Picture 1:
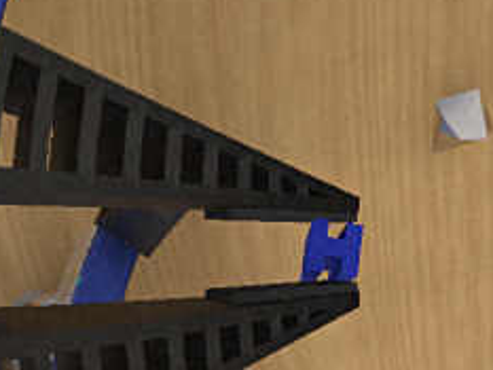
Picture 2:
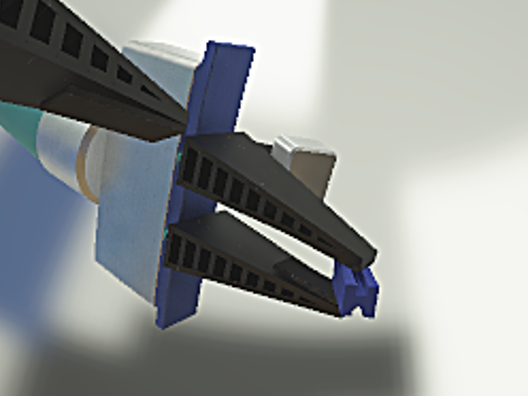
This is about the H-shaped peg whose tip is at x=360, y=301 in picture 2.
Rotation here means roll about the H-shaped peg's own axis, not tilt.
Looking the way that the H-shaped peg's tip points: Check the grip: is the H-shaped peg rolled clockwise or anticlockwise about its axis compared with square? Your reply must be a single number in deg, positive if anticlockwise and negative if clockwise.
-9
